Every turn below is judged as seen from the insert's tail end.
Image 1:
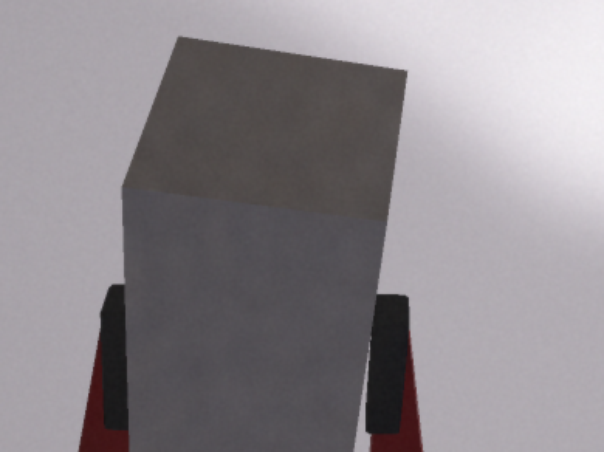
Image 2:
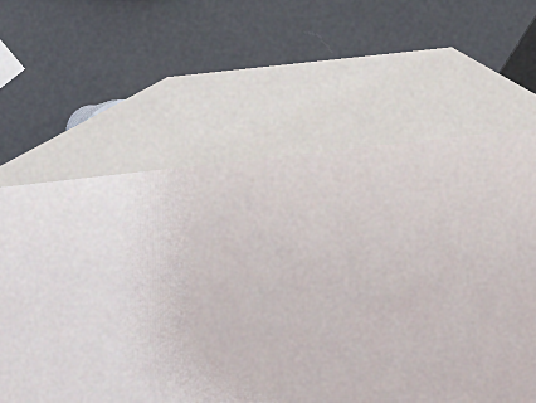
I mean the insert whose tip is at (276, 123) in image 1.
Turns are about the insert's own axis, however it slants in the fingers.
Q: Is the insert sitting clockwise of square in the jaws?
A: No

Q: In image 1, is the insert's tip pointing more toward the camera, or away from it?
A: Toward
